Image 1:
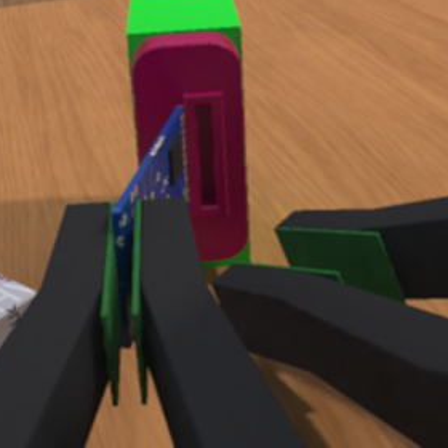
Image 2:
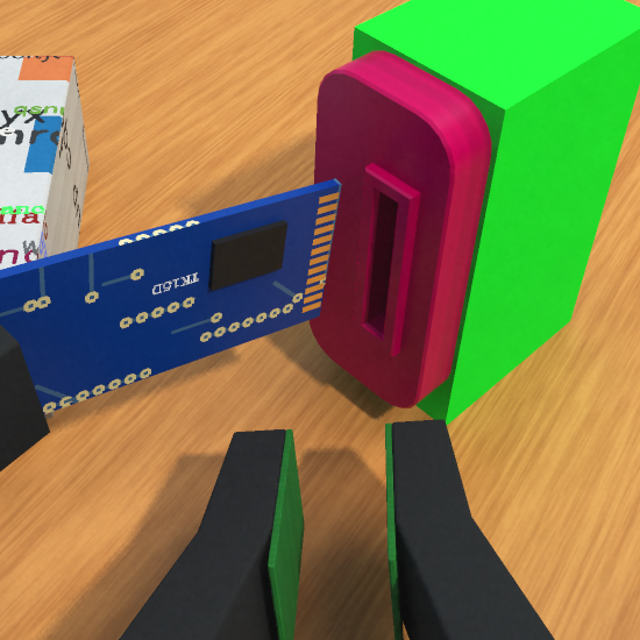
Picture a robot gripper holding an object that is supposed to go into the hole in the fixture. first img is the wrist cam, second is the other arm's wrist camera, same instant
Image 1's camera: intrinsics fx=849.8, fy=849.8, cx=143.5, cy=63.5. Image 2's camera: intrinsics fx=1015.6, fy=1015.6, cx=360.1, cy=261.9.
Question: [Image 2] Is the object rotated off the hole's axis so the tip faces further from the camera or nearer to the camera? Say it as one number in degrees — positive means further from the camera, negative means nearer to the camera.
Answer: -1
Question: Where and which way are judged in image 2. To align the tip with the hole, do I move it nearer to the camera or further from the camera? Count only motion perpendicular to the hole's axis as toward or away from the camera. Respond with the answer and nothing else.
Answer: nearer
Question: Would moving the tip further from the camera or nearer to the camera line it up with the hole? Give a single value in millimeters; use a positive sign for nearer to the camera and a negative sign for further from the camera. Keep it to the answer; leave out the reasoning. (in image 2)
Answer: 1
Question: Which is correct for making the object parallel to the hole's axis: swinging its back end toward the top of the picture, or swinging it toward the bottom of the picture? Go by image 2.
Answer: down
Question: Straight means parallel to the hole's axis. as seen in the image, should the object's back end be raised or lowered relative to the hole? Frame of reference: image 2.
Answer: it should be lowered.
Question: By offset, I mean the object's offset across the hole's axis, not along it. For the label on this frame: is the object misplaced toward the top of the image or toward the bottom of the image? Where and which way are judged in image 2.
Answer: Top
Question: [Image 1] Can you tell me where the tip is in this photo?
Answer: [183, 157]
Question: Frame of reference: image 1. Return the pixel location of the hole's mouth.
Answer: [206, 157]
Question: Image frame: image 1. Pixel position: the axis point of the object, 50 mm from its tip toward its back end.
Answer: [140, 243]
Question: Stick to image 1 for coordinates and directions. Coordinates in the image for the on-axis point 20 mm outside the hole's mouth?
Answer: [211, 194]
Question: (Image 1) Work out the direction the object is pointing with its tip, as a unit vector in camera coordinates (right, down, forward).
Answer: [0.21, -0.23, 0.95]
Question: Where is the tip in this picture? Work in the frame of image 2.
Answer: [328, 250]
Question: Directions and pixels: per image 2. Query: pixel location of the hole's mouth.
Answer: [378, 268]
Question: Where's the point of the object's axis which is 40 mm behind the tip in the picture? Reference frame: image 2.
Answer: [90, 325]
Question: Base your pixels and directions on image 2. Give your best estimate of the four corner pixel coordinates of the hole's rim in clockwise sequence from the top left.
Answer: [376, 192], [395, 204], [380, 336], [364, 324]
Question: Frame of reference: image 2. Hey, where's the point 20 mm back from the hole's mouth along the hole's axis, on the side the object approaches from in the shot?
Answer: [287, 329]
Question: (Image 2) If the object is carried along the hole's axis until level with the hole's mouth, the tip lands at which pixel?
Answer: [352, 234]
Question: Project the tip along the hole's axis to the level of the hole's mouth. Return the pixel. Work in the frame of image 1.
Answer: [182, 147]
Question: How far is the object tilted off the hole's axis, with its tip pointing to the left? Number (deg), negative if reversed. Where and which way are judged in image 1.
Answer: -11
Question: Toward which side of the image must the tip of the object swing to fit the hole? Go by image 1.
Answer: Left
